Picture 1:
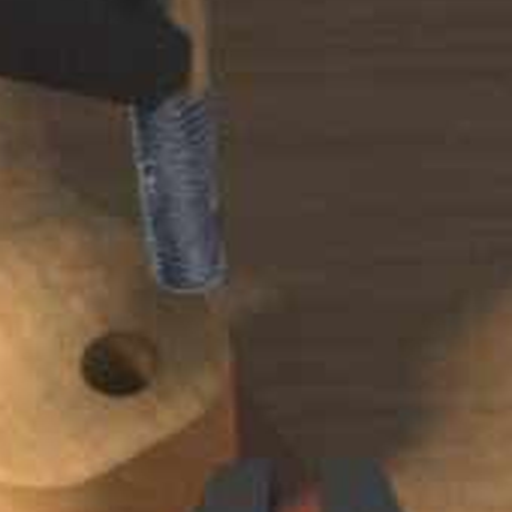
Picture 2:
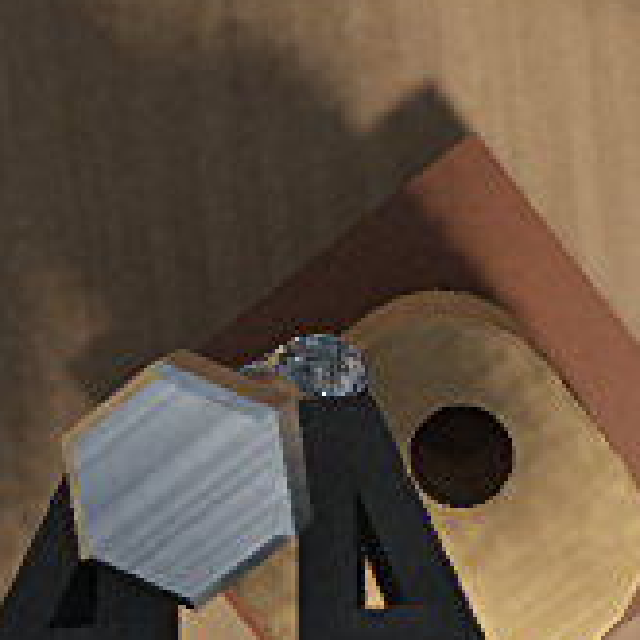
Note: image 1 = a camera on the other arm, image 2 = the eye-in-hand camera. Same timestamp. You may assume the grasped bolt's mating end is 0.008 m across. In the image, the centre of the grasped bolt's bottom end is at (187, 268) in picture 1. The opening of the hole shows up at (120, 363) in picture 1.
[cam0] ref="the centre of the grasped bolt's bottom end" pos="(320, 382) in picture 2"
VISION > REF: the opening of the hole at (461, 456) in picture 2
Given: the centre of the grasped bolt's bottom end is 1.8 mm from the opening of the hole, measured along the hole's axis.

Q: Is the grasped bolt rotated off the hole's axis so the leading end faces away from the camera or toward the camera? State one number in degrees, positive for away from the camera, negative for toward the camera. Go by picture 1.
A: -6.9
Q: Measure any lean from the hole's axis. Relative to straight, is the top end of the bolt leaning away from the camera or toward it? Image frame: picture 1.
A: It leans 6.9 degrees away from the camera.
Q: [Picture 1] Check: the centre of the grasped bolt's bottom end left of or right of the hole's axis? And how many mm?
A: 8.1 mm right
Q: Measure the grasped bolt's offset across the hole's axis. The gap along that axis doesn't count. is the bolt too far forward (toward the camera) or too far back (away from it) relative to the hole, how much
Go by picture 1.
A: too far back, 9.5 mm
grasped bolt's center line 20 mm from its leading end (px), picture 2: (270, 419)
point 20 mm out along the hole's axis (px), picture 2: (465, 497)
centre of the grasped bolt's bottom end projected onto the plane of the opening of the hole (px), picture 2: (321, 380)
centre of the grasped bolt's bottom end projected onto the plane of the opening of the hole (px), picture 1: (188, 279)
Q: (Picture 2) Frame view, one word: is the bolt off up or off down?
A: up
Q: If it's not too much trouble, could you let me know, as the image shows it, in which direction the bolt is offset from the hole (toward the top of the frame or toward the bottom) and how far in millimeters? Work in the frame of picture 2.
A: Toward the top of the frame, 5.9 mm
